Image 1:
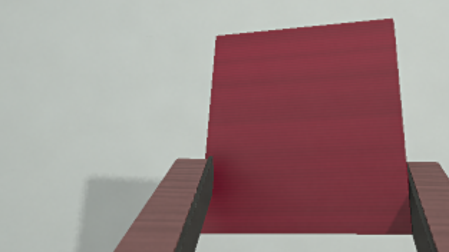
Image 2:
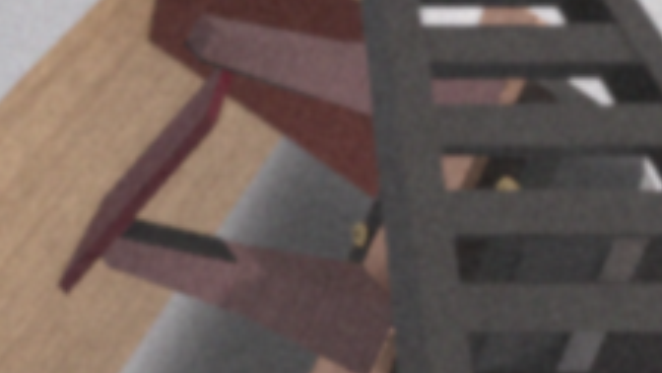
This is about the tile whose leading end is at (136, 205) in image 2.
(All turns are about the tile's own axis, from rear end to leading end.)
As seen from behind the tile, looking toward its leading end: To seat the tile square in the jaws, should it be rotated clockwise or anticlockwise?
Clockwise
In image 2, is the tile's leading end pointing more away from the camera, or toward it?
Toward
